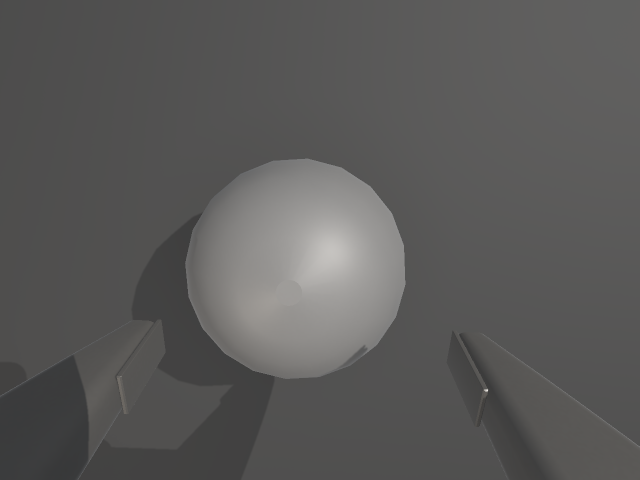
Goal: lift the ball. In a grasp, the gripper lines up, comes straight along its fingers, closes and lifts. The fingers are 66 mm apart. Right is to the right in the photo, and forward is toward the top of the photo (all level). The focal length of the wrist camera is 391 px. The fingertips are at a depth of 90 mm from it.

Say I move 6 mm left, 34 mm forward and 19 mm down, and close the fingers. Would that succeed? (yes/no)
no

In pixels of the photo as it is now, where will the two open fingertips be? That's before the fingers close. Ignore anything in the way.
(164, 188) and (407, 196)

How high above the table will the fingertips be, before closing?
63 mm

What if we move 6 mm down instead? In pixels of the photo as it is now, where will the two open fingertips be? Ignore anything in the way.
(172, 328) and (441, 337)

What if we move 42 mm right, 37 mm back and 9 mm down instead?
(344, 459) and (595, 468)

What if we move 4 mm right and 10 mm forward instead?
(177, 292) and (466, 302)
